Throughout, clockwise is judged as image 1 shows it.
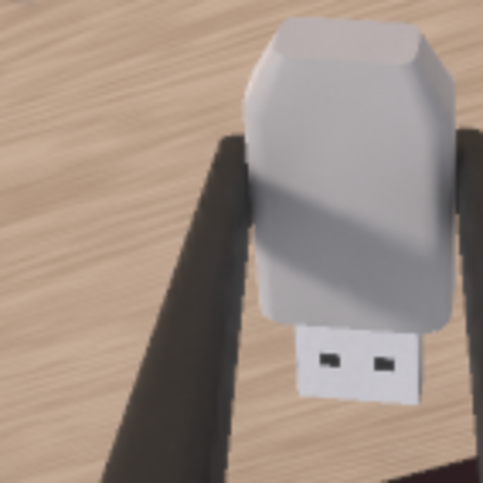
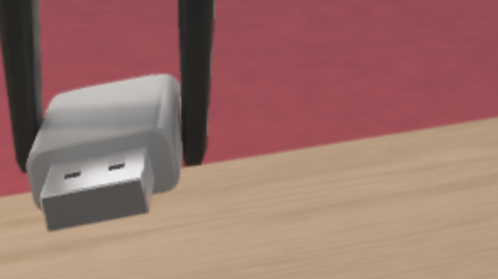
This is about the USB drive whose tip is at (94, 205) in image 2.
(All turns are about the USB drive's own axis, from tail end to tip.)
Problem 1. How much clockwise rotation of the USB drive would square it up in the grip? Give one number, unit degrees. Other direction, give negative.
-9

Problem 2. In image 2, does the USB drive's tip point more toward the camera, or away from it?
toward

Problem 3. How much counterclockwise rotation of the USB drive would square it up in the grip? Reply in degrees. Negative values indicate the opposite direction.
9
